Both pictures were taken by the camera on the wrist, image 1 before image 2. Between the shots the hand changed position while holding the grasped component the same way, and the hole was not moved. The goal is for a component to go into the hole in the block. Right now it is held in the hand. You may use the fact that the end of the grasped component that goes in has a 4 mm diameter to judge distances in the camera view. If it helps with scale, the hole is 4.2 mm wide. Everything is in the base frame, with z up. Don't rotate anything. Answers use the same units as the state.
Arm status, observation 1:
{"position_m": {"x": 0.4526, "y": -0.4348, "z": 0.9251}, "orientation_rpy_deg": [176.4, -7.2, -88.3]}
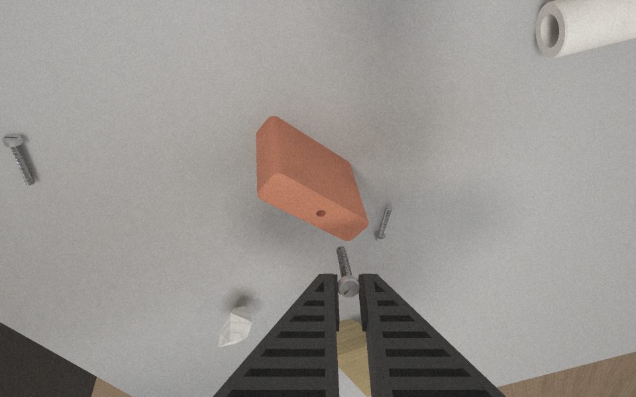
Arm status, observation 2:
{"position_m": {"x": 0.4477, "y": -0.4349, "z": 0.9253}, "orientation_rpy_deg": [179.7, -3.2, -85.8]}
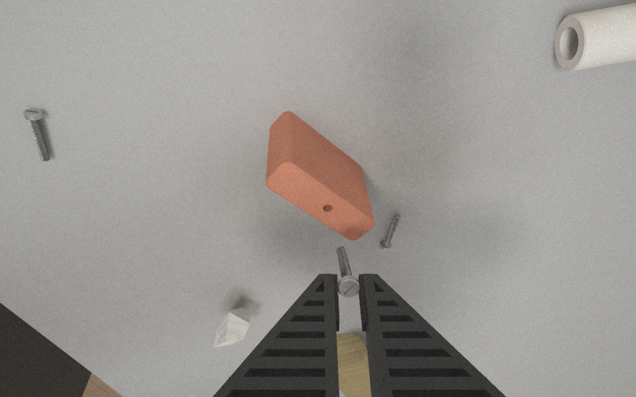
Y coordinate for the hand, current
-0.4349 m

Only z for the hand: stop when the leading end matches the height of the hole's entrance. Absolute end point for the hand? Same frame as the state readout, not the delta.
{"x": 0.4477, "y": -0.4349, "z": 0.9023}

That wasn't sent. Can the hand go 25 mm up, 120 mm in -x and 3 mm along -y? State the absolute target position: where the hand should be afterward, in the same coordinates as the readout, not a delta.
{"x": 0.3277, "y": -0.4379, "z": 0.9503}
